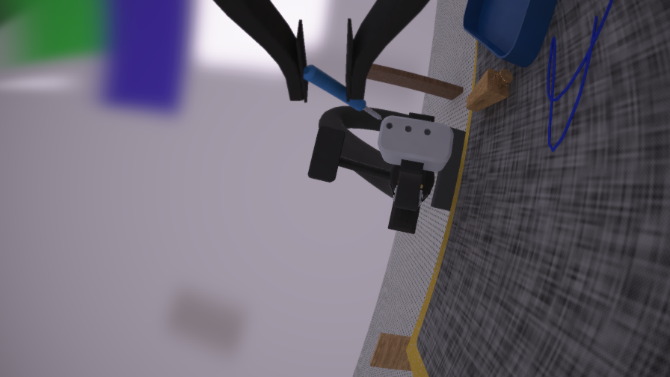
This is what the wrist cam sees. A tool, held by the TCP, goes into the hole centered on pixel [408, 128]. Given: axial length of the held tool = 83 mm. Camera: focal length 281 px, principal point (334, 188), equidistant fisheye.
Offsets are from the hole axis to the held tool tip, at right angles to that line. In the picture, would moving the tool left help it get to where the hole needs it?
No

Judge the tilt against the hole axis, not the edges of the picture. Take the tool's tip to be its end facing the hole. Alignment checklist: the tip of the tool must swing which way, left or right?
left

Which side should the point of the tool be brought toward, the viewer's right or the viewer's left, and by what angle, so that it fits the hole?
The viewer's left, 19°

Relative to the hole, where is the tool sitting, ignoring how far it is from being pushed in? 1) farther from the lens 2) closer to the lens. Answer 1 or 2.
1

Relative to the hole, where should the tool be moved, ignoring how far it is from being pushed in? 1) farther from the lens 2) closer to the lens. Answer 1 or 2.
2
